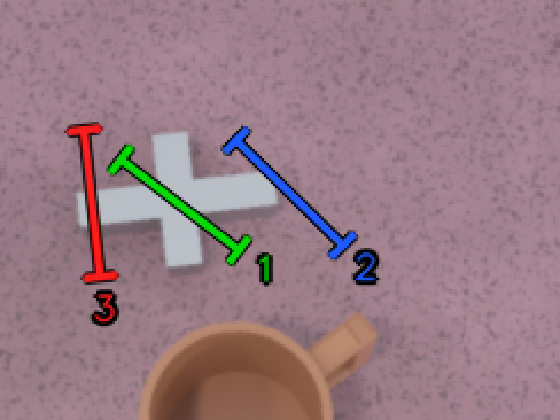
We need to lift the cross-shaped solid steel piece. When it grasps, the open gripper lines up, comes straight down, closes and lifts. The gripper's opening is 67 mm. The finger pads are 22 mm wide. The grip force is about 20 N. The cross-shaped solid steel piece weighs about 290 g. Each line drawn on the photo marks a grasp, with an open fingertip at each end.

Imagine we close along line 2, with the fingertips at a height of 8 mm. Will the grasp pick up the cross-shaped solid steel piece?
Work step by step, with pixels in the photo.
Open fingertips: (236, 140) and (342, 245)
Way in: clear.
The fingers overlap it by 11 mm from their tips.
They meet a corner or a slope.
That's too steep for friction to hold.
Answer: No
